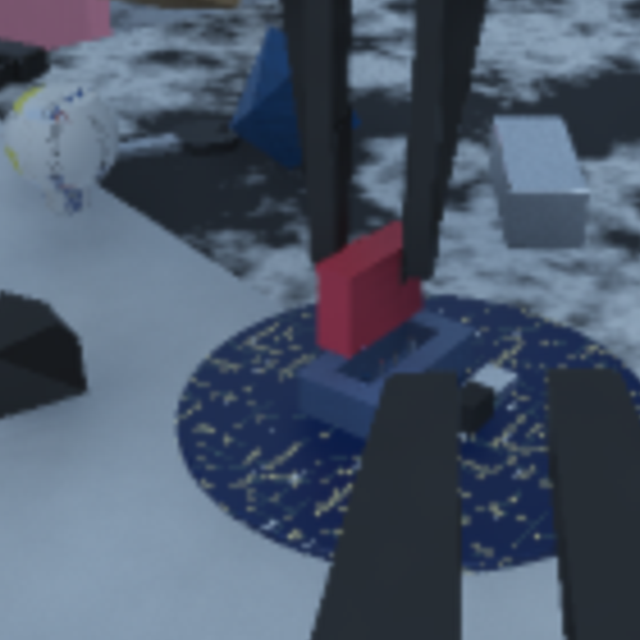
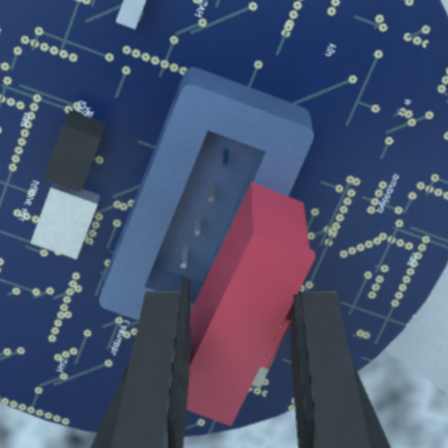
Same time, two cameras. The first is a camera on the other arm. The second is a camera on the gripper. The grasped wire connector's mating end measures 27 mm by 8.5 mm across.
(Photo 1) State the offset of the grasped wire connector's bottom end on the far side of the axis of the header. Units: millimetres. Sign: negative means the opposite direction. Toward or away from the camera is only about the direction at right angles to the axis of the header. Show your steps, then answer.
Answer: Photo 1: leading end at [371, 328], header at [389, 350]
Photo 2: leading end at [241, 266], header at [203, 220]
Let g be the gap along the axis, d the offset away from photo 1's camera, and s the offset to the right in photo 1
s ≈ -4.1 mm
In photo 1 it looks 4.7 mm out along the axis: 0.86 g + 0.51 d = 4.7
In photo 2 it looks 6.5 mm out along the axis: 0.42 g + 0.87 d + 0.26 s = 6.5
Solving: g = 0.4 mm, d = 8.5 mm
Answer: 8.5
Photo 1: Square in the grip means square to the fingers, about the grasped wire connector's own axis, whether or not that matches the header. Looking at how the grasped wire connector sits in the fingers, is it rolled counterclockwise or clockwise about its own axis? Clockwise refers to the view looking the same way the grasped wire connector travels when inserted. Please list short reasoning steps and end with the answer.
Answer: Across its leading end, its midline runs from [355, 322] to [386, 334]
Square in the fingers, that would run from [352, 325] to [389, 331]
So it's rolled about 23° clockwise
Answer: Clockwise
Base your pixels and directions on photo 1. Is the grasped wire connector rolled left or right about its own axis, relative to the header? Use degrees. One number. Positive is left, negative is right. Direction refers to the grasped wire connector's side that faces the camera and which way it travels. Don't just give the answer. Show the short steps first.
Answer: Across its leading end, its midline runs from [355, 322] to [386, 334]
Matched to the header, that would run from [355, 322] to [387, 334]
So it's rolled about 2° left
Answer: 2
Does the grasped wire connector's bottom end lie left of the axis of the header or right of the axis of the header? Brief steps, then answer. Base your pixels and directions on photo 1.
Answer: Leading end at [371, 328], header at [389, 350]
Gap along the axis ≈ 0.5 mm
Pushed straight in, it lands at [371, 330]
Its miss has a component of 18.7 px left
Scale that way ≈ 4.57 px/mm
Offset = 18.7 / 4.57 = 4.1 mm
Answer: Left
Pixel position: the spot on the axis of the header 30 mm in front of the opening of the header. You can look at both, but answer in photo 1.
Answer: [394, 224]
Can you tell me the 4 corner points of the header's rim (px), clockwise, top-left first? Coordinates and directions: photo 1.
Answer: [333, 370], [406, 318], [441, 331], [370, 385]
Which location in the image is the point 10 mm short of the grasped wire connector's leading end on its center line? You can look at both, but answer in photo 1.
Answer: [372, 288]
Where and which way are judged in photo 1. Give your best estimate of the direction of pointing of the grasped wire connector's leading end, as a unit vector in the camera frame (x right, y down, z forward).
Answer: [-0.05, 0.89, 0.46]
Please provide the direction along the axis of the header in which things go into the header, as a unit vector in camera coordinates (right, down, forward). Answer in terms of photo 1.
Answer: [-0.05, 0.89, 0.46]
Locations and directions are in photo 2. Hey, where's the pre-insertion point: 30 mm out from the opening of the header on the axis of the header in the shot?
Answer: [196, 321]
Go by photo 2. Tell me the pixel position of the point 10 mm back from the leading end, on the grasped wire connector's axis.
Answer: [241, 297]
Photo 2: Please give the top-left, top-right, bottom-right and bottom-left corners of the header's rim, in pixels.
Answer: [207, 130], [266, 151], [200, 306], [144, 286]
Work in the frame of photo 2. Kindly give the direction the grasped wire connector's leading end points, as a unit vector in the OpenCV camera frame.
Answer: [0.00, -0.30, 0.95]
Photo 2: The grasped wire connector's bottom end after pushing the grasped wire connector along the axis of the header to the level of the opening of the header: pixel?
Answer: [241, 264]
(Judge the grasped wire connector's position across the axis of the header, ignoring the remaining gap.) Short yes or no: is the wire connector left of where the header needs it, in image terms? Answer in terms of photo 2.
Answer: No
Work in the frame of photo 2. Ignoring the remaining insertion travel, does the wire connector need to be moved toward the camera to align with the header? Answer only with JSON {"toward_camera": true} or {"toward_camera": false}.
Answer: {"toward_camera": true}
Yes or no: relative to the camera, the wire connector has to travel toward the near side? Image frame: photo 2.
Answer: Yes
